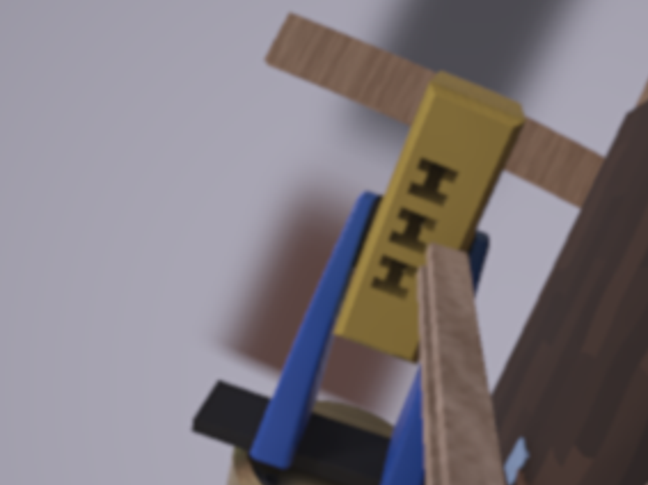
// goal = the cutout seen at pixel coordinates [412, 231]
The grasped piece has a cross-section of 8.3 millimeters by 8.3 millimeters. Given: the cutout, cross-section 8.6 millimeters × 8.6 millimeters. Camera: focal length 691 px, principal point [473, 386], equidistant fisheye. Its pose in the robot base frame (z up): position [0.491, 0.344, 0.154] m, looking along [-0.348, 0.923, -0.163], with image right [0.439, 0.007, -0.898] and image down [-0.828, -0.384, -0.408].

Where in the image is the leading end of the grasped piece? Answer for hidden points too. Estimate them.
[442, 262]
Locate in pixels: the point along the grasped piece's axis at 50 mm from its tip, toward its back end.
[457, 415]
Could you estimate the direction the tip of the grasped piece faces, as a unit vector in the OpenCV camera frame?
[-0.08, -0.62, 0.78]
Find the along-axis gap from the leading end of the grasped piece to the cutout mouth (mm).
5 mm
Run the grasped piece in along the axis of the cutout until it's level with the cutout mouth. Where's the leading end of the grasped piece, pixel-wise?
[443, 255]
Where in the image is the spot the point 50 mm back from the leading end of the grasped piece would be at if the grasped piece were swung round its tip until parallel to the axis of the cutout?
[419, 376]
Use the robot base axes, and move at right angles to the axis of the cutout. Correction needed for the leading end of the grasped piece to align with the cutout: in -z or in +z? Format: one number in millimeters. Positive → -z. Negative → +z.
-8
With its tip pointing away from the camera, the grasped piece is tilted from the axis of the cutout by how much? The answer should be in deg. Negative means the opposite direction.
-7
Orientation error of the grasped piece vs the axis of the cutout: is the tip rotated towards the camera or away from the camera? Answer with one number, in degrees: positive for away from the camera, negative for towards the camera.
-7
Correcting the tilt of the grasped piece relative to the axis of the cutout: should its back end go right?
no
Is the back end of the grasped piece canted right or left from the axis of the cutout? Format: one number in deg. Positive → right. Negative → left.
9
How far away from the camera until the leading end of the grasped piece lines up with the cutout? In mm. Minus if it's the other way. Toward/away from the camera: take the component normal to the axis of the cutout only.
-4
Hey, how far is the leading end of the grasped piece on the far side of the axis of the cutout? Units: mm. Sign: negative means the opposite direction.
4
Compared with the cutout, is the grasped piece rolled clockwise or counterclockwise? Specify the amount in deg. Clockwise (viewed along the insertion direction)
counterclockwise, 1°
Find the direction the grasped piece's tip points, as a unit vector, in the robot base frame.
[0.21, 0.96, 0.20]
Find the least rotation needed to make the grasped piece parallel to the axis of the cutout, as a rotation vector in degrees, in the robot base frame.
[-9, 1, 5]
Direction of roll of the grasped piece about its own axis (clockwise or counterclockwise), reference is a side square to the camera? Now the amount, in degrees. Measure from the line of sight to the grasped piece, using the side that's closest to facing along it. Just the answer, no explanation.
clockwise, 26°
